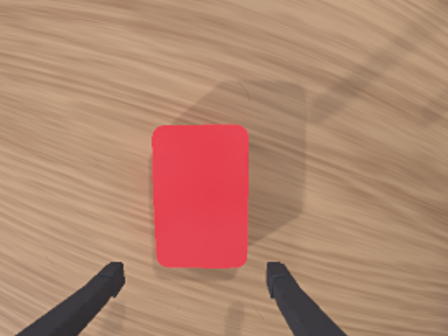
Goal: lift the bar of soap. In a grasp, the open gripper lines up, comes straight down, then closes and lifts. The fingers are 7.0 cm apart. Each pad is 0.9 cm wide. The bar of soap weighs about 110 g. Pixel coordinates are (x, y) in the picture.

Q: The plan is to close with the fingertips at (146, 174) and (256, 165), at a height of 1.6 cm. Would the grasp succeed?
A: Yes
